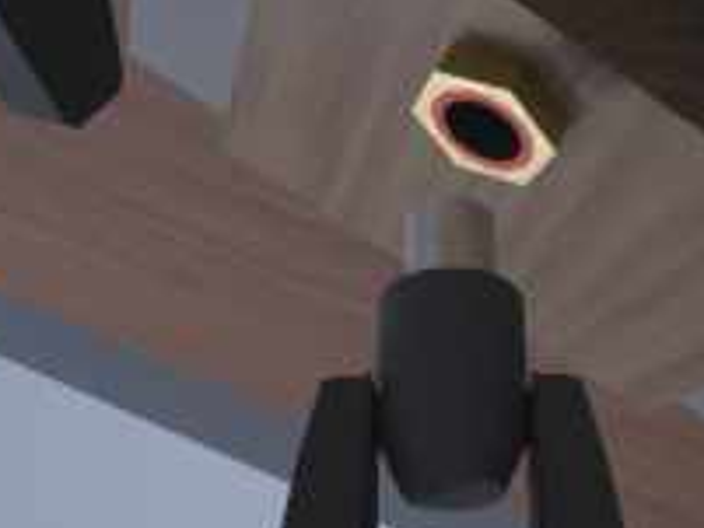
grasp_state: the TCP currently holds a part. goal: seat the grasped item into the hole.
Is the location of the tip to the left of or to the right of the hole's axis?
Right

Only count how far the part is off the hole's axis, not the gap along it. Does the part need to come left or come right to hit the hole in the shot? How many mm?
Left, 1.7 mm

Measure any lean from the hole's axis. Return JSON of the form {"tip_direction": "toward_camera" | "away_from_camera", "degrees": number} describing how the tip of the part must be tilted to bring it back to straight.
{"tip_direction": "toward_camera", "degrees": 10}

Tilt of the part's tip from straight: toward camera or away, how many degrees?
Away, 10°
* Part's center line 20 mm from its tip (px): (451, 347)
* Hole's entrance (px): (482, 131)

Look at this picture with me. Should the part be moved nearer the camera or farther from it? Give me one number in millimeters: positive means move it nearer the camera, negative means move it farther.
-3.6 mm

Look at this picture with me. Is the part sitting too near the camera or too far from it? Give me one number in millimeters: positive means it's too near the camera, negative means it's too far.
+3.6 mm
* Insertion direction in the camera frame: [0.41, -0.84, 0.35]
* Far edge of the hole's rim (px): (470, 151)
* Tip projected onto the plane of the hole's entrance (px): (499, 124)
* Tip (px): (450, 212)
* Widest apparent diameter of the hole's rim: 88 px
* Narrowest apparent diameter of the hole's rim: 49 px
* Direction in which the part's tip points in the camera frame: [-0.03, -0.92, 0.40]

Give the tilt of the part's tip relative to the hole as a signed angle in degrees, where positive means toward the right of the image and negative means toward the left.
-24°

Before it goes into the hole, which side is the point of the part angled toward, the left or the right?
It's angled toward the left.
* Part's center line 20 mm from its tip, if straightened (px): (381, 336)
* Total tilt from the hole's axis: 26 deg
